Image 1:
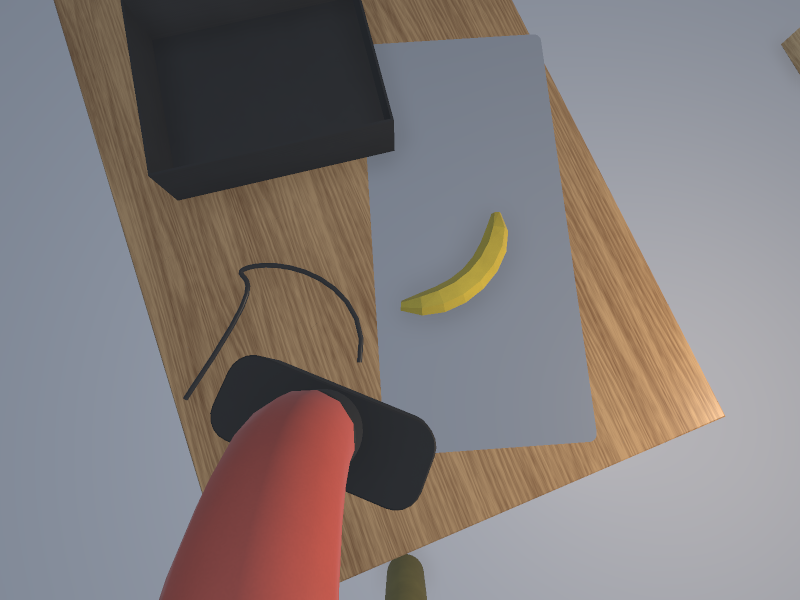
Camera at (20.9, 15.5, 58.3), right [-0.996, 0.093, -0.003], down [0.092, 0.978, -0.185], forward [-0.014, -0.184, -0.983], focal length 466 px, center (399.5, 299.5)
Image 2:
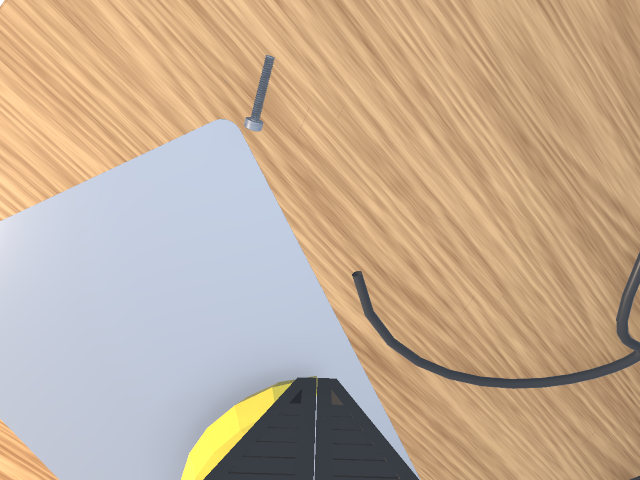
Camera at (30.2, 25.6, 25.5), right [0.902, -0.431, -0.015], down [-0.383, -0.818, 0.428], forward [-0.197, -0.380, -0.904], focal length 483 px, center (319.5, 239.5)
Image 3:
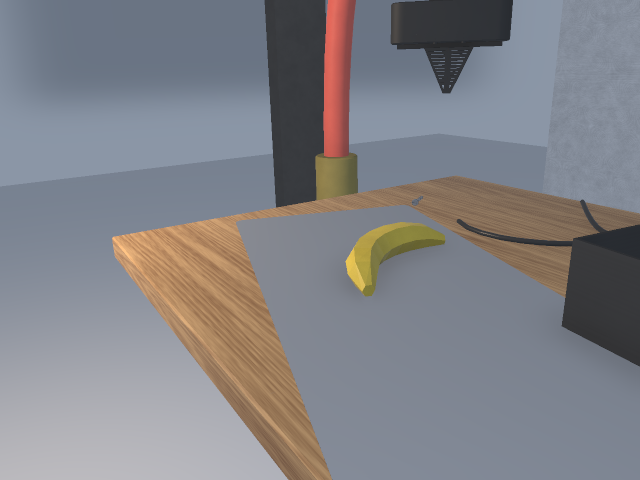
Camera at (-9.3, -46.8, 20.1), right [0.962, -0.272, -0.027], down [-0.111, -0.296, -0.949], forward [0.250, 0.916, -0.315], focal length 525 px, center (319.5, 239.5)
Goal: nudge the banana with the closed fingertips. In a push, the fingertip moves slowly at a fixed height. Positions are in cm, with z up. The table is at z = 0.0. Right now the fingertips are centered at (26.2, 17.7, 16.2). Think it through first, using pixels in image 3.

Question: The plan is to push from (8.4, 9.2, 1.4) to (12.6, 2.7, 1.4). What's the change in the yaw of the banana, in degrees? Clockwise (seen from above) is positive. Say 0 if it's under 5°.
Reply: Center of mass: (384, 248)
Path: (339, 233) to (394, 246)
Looking along the push, its line passes 1.3 cm left of the center of mass.
Pushing on the left turns it clockwise.
Answer: 20
